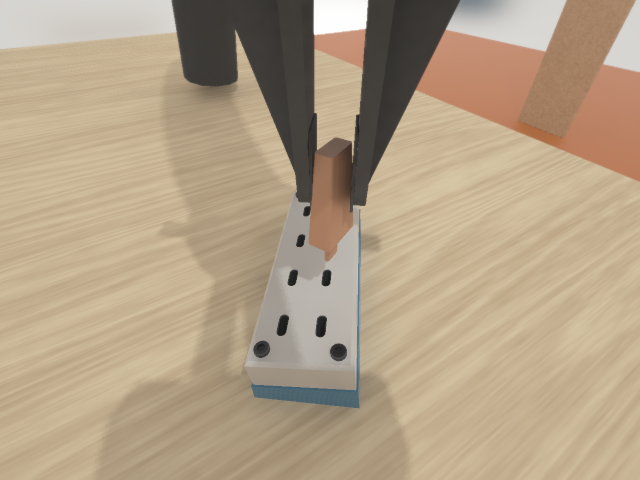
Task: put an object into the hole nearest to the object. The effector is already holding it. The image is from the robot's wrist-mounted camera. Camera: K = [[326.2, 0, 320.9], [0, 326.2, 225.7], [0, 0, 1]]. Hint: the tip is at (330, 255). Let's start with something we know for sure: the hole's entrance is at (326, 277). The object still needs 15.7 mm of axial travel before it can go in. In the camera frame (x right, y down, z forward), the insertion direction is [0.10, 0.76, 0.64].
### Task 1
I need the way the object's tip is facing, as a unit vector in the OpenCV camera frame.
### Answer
[0.00, 0.76, 0.65]
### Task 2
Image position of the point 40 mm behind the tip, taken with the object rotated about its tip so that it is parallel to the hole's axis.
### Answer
(320, 163)
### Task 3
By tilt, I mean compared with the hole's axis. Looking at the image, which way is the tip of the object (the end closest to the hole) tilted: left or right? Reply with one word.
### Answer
left
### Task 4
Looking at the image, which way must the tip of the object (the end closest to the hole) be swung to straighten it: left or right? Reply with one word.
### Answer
right
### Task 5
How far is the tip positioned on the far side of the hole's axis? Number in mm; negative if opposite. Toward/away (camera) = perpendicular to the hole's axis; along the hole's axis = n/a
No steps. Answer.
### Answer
-2.9
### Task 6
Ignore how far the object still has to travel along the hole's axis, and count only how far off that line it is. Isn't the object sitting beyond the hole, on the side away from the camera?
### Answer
No
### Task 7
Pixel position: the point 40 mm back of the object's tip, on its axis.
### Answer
(333, 163)
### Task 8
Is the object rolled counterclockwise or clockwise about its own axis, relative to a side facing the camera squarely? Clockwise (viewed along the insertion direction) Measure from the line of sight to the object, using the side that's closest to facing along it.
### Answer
clockwise
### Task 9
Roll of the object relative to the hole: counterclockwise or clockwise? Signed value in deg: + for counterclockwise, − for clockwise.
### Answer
-27
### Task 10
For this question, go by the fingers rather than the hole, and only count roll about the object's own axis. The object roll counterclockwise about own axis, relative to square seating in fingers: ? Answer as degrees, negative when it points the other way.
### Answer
-27
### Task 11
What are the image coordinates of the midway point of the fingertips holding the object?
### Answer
(332, 199)
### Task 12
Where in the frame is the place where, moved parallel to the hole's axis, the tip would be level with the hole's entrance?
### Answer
(334, 282)
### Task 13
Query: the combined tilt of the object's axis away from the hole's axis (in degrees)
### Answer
6 degrees
